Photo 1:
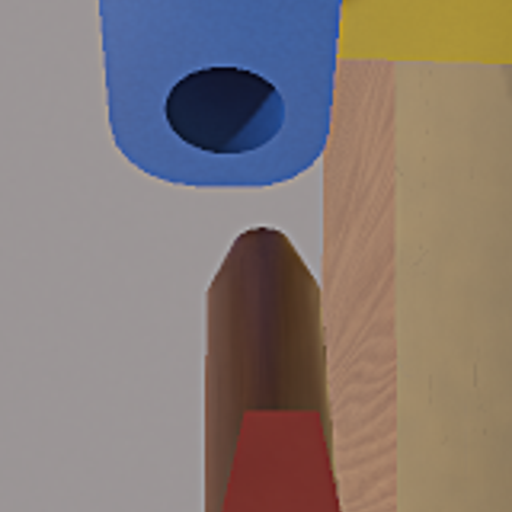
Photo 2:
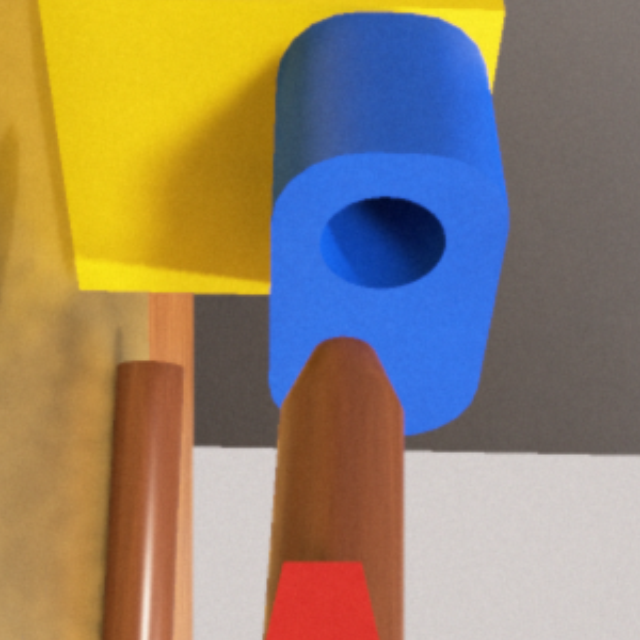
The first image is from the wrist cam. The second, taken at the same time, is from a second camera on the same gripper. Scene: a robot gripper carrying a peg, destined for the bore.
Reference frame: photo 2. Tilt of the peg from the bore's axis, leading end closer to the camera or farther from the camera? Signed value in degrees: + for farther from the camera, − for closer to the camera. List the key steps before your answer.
If it were straight, the peg would be seen about 48° from end-on
It's seen about 52° from end-on
Its rear end leans 52 - 48 = 4° farther from the camera, so its leading end points closer to the camera
So: -4
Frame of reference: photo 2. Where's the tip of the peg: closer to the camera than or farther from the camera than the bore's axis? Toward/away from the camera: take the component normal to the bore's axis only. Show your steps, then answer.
Photo 2: leading end at [344, 357], bore at [382, 244]
Photo 1: leading end at [261, 249], bore at [225, 112]
Let g be the gap along the axis, d the offset away from photo 2's camera, and s the offset to the right in photo 2
s ≈ -4.4 mm
In photo 2 it looks 10.8 mm out along the axis: 0.69 g + 0.73 d + 0.02 s = 10.8
In photo 1 it looks 14.2 mm out along the axis: 0.69 g - 0.72 d + 0.09 s = 14.2
Solving: g = 18.5 mm, d = -2.6 mm
So: closer
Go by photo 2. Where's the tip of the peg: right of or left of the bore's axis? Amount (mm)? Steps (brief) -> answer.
Leading end at [344, 357], bore at [382, 244]
Gap along the axis ≈ 18.6 mm
Pushed straight in, it lands at [341, 228]
Its miss has a component of 40.6 px left
Scale that way ≈ 9.24 px/mm
Offset = 40.6 / 9.24 = 4.4 mm
So: 4.4 mm left
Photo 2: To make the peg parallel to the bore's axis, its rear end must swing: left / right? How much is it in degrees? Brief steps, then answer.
Leading end at [344, 357]
20 mm back along its center line: [337, 536]
If it were straight, that would be at [348, 528]
The difference has a component of 11.1 px left
At about 11.44 px/mm, that's 11.1 / 11.44 = 1.0 mm
Its rear end leans asin(1.0 / 20) = 3° that way, so its leading end points right
So: 3° right
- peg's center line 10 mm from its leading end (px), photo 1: [264, 321]
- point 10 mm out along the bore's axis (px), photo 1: [221, 174]
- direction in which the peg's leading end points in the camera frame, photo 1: [-0.04, -0.69, 0.72]
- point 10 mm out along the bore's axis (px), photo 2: [386, 310]
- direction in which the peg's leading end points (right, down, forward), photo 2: [0.04, -0.77, 0.63]
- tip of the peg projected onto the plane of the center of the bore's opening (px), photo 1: [264, 127]
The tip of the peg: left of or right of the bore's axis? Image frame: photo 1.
right
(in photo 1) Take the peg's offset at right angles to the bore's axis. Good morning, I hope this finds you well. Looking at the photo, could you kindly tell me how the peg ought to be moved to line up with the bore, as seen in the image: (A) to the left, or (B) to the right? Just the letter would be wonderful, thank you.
A
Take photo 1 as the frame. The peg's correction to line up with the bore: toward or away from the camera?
Toward
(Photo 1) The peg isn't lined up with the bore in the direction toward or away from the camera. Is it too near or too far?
Too far
